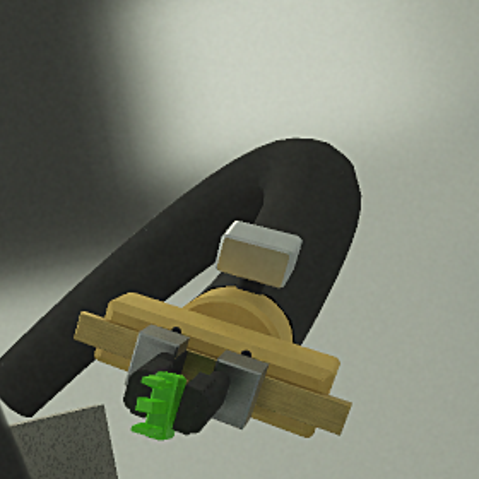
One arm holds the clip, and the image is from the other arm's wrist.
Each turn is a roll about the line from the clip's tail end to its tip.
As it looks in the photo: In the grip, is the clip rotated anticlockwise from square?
Yes
